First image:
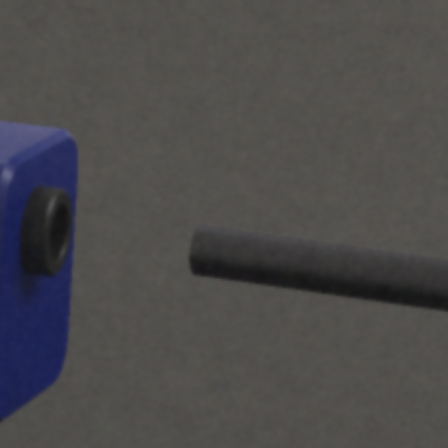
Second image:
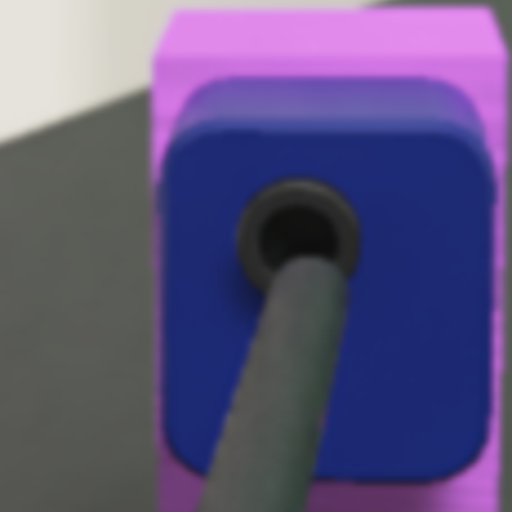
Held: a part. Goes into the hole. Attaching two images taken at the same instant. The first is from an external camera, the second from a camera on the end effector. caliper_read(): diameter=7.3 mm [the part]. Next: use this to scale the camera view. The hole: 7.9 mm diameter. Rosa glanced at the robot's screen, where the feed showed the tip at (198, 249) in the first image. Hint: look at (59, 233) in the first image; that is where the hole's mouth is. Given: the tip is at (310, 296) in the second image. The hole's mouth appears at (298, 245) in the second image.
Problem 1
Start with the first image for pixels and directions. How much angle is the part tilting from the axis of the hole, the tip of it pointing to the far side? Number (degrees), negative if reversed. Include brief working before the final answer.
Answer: If it were straight, the part would be seen about 75° from end-on
It's seen about 72° from end-on
Its tail end leans 75 - 72 = 3° to the near side, so its tip points to the far side
Answer: 3
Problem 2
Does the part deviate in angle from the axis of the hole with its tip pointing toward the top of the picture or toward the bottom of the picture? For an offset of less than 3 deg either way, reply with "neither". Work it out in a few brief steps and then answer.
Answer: Tip at (198, 249)
30 mm back along its center line: (404, 278)
If it were straight, that would be at (408, 276)
The difference has a component of 2.6 px toward the bottom of the picture
At about 7.32 px/mm, that's 2.6 / 7.32 = 0.4 mm
Its tail end leans asin(0.4 / 30) = 1° that way, so its tip points toward the top of the picture
Answer: neither
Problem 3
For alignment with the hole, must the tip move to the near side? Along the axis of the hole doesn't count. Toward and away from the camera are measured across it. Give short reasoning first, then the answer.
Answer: The first image: tip at (198, 249), hole at (59, 233)
The second image: tip at (310, 296), hole at (298, 245)
Let g be the gap along the axis, d the offset away from the first image's camera, and s the offset downward in the first image
s ≈ -0.3 mm
In the first image it looks 19.4 mm out along the axis: 0.95 g + 0.3 d = 19.4
In the second image it looks 1.4 mm across the axis (right is positive): 0.99 d - 0.16 s = 1.4
Solving: g = 20.0 mm, d = 1.4 mm
Answer: yes
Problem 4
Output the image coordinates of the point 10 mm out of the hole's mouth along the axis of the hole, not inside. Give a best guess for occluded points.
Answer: (127, 242)
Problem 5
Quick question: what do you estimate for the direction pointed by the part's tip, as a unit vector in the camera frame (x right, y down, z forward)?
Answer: [-0.94, -0.13, 0.31]
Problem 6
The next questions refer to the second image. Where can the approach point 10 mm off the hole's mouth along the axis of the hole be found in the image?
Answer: (296, 269)
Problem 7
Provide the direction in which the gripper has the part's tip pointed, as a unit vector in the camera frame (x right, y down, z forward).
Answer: [0.11, -0.24, 0.97]
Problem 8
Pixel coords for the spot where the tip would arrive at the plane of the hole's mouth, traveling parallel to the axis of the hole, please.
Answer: (312, 245)
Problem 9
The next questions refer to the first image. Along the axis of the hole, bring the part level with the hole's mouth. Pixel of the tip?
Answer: (62, 231)
